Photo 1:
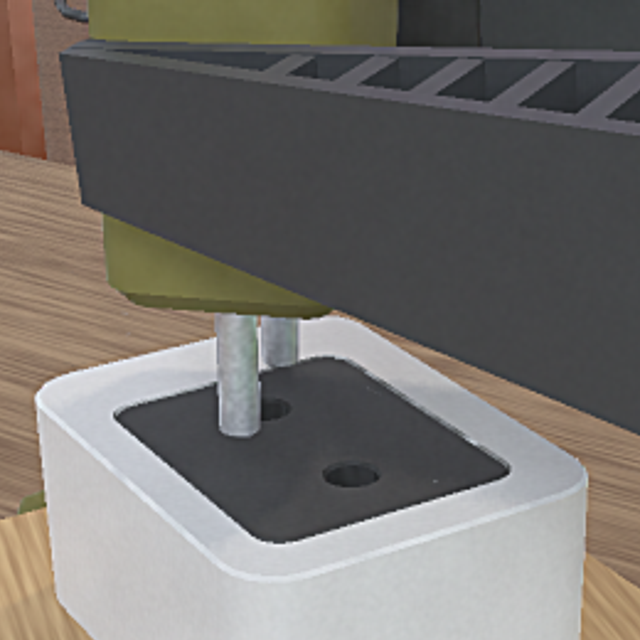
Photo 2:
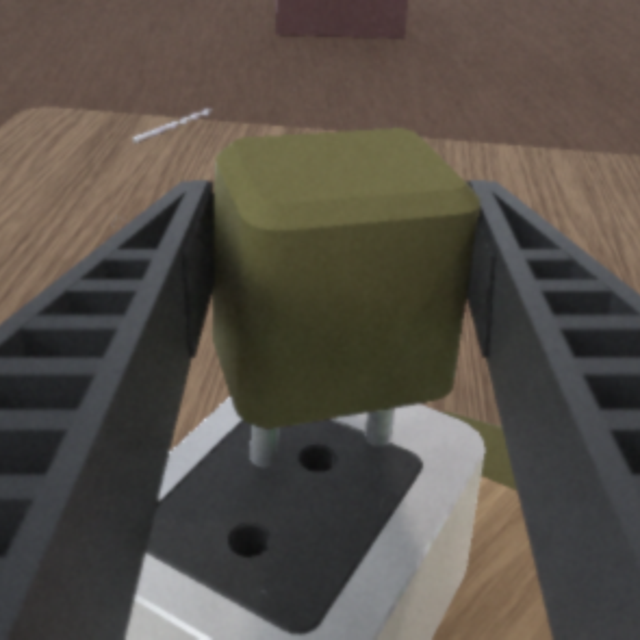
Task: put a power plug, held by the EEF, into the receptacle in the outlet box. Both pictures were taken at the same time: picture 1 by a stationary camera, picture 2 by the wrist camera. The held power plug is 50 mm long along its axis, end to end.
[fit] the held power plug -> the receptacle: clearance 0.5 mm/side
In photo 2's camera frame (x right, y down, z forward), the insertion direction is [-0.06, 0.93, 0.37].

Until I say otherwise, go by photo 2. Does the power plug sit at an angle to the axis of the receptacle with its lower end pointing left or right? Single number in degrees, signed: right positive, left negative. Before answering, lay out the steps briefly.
Lower end at (322, 449)
50 mm back along its center line: (345, 164)
If it were straight, that would be at (340, 162)
The difference has a component of 4.8 px right
At about 7.25 px/mm, that's 4.8 / 7.25 = 0.7 mm
Its top leans asin(0.7 / 50) = 1° that way, so its lower end points left
Final answer: -1
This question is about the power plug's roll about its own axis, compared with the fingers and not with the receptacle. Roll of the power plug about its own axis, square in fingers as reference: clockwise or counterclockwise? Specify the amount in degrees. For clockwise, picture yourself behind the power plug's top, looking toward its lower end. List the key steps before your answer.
Across its lower end, its midline runs from (251, 461) to (389, 436)
Square in the fingers, that would run from (249, 444) to (394, 453)
So it's rolled about 18° counterclockwise
Final answer: 18° counterclockwise
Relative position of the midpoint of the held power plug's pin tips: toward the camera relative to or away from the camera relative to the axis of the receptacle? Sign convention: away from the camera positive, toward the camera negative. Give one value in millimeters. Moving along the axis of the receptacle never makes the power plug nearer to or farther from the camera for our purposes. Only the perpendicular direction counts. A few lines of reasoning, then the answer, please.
Photo 2: lower end at (322, 449), receptacle at (285, 496)
Photo 1: lower end at (261, 395), receptacle at (306, 440)
Let g be the gap along the axis, d the offset away from photo 2's camera, and s the offset to the right in photo 2
s ≈ 5.3 mm
In photo 2 it looks 7.1 mm out along the axis: 0.71 g + 0.7 d - 0.02 s = 7.1
In photo 1 it looks -4.9 mm across the axis (right is positive): -0.85 d + 0.53 s = -4.9
Solving: g = 1.2 mm, d = 9.1 mm
Final answer: 9.1
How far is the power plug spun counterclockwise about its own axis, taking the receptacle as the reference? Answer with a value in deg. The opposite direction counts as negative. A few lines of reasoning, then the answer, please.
Across its lower end, its midline runs from (251, 461) to (389, 436)
Matched to the receptacle, that would run from (283, 495) to (356, 408)
So it's rolled about 43° clockwise
Final answer: -43
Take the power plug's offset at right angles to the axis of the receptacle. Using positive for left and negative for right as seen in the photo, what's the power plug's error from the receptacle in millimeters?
-5.3 mm
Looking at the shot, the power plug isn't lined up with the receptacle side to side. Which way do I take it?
Left
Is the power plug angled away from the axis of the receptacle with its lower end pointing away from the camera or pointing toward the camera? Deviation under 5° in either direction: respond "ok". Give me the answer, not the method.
ok
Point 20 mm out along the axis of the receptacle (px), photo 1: (300, 265)
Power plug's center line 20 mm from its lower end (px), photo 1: (256, 224)
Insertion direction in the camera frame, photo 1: [0.01, 0.86, 0.51]
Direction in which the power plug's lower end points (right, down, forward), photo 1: [0.00, 0.87, 0.50]
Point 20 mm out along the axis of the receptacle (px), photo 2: (290, 387)
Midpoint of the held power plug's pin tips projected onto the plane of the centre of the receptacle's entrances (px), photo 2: (321, 454)
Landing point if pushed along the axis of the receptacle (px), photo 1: (261, 405)
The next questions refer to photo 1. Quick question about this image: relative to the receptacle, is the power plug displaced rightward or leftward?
It's displaced leftward.
